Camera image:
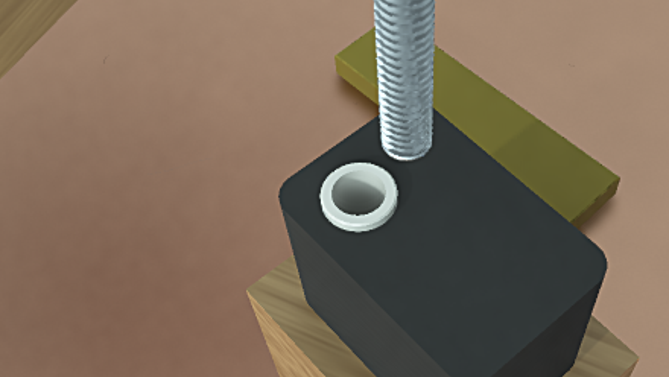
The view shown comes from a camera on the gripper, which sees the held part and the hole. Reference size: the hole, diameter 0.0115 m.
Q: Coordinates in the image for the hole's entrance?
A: (358, 192)
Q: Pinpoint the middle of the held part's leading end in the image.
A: (406, 141)
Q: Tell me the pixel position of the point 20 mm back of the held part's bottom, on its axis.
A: (405, 69)
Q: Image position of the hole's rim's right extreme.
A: (385, 190)
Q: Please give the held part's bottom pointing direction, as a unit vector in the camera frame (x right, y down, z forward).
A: [0.01, 0.52, 0.86]
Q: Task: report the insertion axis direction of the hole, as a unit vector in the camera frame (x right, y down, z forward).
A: [0.03, 0.51, 0.86]
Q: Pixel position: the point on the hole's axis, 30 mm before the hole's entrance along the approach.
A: (346, 97)
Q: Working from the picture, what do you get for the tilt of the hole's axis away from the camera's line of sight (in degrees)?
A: 35
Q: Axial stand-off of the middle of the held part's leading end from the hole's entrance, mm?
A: 17.3 mm
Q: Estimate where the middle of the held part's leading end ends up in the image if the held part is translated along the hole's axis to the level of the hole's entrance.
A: (408, 193)
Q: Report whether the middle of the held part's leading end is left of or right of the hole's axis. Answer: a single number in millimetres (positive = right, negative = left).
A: 10.4
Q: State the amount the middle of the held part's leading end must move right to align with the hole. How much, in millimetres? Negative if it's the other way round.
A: -10.4
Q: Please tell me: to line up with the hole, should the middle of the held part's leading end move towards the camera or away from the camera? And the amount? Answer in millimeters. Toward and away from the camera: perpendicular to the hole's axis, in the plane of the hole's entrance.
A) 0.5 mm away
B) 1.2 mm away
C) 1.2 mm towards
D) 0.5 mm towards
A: B
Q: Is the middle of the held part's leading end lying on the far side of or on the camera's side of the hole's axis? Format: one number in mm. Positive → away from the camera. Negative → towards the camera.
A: -1.2
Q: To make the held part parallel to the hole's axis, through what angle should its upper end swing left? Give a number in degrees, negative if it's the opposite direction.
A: 1
